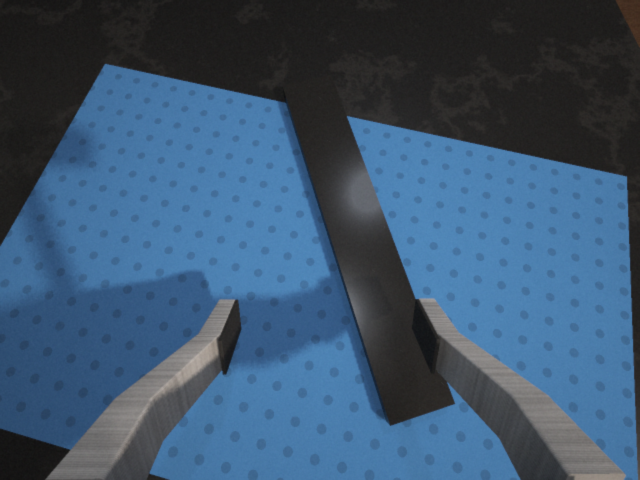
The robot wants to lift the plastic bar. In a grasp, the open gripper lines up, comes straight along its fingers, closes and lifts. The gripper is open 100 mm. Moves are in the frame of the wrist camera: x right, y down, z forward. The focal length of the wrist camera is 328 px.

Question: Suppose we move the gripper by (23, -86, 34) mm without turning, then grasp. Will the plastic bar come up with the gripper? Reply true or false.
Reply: false

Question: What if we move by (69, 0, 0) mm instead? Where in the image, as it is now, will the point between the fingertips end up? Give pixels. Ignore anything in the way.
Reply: (446, 314)

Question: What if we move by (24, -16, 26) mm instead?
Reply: (362, 280)

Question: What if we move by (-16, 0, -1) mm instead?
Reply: (299, 314)
